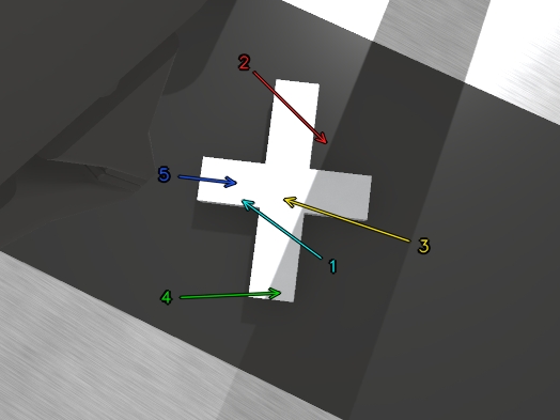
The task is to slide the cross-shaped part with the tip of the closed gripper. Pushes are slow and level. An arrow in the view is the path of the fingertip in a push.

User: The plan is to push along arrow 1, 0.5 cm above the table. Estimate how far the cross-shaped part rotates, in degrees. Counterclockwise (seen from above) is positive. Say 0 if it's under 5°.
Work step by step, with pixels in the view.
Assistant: The push goes from (321, 258) to (243, 201).
In the view, it goes mostly left.
The center of mass is at (285, 189).
The push's line passes below the center of mass.
Pushing left, below the center of mass, turns it clockwise.
Answer: -38
